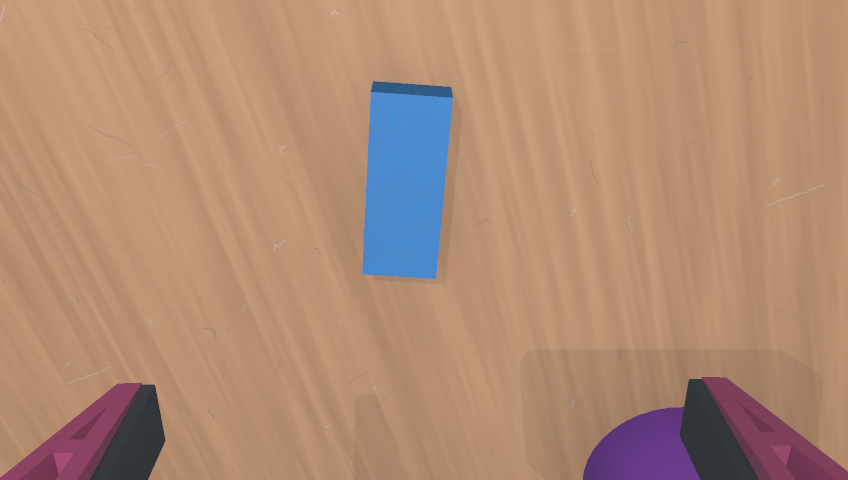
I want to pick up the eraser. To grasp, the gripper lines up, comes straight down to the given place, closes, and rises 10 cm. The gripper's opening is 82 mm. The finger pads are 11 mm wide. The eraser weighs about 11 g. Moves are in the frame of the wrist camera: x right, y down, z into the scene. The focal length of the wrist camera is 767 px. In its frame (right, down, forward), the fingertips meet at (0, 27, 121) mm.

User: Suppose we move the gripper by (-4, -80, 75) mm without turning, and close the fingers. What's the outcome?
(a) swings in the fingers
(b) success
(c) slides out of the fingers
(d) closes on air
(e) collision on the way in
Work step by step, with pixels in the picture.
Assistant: Open fingertips: (244, 30) and (566, 27)
Their height above the table: 8 mm
Way in: clear.
Between the pads: nothing. They close 10 mm to the side of it.
Answer: d
